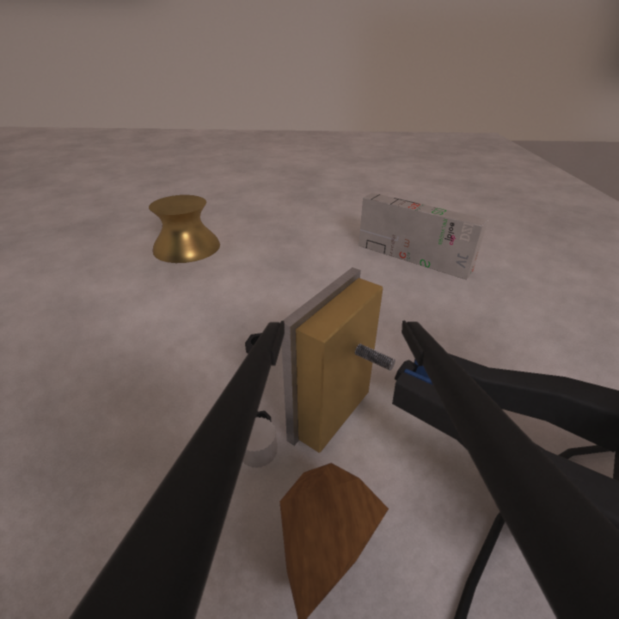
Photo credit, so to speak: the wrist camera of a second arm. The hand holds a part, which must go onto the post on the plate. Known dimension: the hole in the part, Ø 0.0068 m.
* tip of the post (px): x=392, y=365
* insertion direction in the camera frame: [-0.81, -0.35, 0.47]
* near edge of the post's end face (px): x=391, y=364
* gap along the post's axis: 4.4 mm
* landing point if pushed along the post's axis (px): x=392, y=364
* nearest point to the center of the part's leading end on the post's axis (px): x=401, y=369
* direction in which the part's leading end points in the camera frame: [-0.73, -0.50, 0.46]
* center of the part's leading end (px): x=401, y=368
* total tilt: 10 deg
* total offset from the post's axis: 0.7 mm
